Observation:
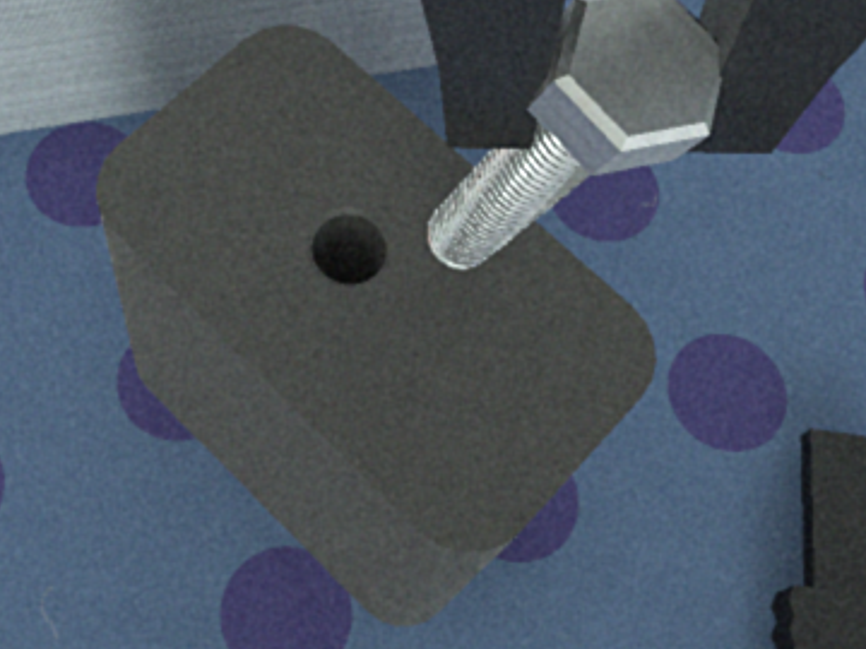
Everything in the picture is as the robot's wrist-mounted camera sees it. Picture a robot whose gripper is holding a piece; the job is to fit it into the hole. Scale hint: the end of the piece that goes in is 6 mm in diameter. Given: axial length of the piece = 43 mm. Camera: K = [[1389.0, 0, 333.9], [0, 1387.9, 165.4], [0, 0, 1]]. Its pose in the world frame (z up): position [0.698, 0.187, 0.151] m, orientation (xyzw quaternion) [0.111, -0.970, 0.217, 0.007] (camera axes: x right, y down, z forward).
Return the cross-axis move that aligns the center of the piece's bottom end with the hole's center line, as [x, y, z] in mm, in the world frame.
[9.0, 1.3, 0.0]
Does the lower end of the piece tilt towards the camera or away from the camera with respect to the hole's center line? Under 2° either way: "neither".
away
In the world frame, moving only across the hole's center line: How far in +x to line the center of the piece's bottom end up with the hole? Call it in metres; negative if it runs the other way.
0.0090
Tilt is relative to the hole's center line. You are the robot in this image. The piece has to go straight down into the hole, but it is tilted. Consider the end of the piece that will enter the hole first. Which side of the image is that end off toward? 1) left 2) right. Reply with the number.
1
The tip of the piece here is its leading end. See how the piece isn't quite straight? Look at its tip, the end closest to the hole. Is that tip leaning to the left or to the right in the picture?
Left
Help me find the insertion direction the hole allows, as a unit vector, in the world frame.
[0.00, 0.00, -1.00]
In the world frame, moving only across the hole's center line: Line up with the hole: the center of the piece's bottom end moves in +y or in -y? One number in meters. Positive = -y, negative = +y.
-0.0013
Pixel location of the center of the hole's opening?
(349, 247)
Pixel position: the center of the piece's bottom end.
(459, 235)
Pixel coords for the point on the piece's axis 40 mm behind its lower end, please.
(629, 77)
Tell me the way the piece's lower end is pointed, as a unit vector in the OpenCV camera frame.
[-0.16, 0.28, 0.95]
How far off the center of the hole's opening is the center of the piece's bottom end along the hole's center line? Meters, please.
0.0048 m
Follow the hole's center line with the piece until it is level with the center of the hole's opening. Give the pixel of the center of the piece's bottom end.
(452, 256)
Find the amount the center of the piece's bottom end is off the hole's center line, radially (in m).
0.0091 m
